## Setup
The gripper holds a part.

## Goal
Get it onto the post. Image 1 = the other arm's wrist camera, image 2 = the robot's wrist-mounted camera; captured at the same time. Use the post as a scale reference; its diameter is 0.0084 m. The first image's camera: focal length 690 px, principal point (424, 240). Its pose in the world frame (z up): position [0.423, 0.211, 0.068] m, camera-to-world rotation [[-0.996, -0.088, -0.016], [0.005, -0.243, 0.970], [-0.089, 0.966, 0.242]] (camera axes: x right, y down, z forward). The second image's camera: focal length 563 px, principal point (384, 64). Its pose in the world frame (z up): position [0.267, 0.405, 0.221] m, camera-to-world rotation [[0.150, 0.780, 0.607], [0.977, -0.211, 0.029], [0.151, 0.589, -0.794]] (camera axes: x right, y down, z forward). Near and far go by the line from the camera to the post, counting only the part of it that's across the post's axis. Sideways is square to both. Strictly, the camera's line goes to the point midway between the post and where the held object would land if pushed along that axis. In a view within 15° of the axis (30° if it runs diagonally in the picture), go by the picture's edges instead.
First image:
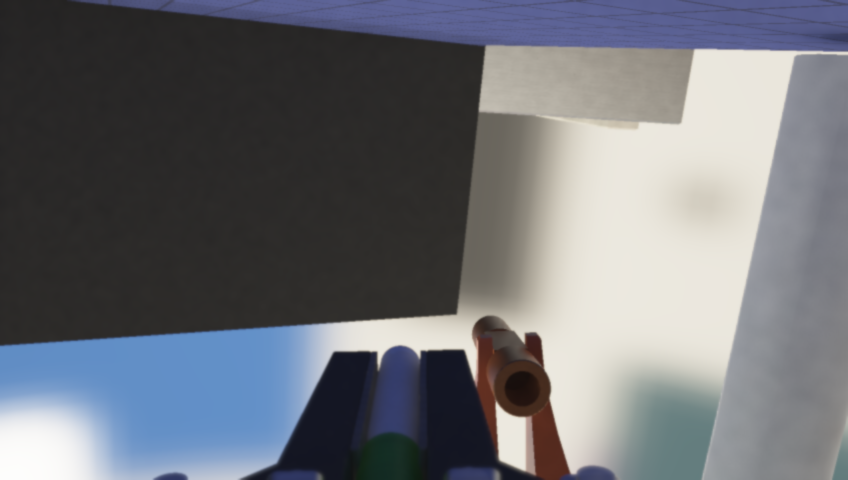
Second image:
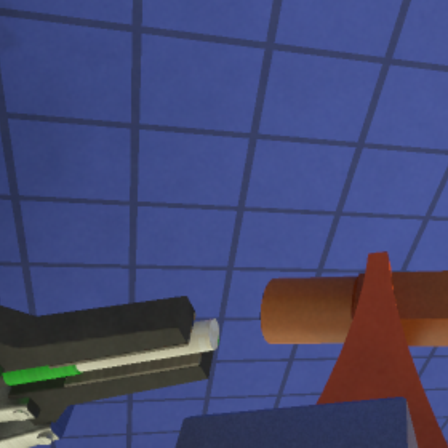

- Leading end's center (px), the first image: (522, 388)
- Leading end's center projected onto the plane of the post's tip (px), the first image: (540, 438)
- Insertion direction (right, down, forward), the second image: [-0.98, 0.17, 0.02]
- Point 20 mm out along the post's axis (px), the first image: (403, 334)
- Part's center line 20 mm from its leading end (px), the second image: (351, 309)
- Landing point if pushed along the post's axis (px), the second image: (163, 328)
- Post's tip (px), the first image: (400, 364)

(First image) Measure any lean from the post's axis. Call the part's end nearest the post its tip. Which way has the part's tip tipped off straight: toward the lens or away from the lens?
Toward the lens, by 10°.

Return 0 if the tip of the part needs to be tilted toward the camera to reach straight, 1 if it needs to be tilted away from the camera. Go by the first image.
1
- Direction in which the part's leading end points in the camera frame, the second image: [-0.98, 0.09, 0.17]

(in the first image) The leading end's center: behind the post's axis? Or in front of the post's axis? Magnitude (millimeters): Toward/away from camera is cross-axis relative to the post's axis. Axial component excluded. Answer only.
21.1 mm behind

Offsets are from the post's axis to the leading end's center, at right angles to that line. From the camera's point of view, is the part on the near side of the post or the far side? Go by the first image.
The far side.
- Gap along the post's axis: 26.9 mm
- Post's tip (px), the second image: (214, 334)
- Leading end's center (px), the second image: (271, 310)
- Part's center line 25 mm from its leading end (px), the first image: (510, 369)
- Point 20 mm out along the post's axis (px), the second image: (280, 323)

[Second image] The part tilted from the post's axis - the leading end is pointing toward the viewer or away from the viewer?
Away

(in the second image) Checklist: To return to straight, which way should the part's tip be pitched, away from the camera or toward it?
The tip should be pitched 6° toward the camera.
